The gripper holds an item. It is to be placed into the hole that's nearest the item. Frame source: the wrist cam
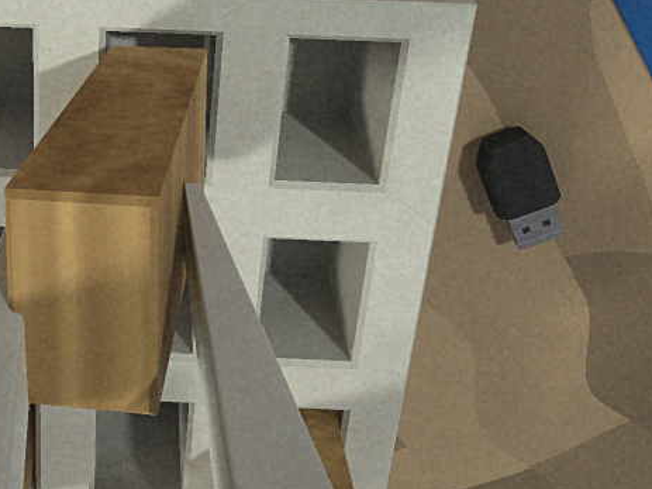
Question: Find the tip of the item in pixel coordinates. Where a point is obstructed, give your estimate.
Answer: (159,117)

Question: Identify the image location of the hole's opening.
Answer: (157,109)

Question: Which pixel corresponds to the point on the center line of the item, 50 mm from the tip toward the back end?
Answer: (115,222)

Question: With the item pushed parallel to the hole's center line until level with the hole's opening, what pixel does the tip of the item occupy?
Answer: (158,109)

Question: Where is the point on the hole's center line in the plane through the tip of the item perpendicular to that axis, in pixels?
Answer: (157,116)

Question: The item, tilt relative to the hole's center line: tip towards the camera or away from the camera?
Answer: away

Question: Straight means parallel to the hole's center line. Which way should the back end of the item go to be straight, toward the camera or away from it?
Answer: Away from the camera, by 9.5°.

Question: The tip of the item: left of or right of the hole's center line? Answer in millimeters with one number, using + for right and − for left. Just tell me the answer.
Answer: 0.3

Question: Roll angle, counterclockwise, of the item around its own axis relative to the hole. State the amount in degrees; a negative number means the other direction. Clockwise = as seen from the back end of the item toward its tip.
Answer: 2.8

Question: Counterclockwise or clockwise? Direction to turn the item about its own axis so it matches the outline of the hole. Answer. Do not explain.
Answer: clockwise

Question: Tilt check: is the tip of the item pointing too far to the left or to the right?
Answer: right

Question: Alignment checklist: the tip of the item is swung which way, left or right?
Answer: right
